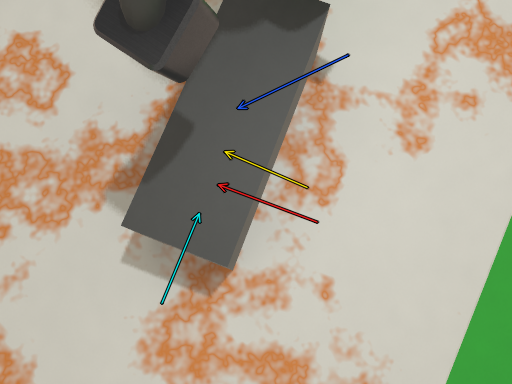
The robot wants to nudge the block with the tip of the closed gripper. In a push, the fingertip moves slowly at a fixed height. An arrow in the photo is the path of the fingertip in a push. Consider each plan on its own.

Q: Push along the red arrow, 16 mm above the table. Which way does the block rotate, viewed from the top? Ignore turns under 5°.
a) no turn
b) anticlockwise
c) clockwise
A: c

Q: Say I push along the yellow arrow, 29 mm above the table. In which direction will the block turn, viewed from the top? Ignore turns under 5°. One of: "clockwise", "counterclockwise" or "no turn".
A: clockwise
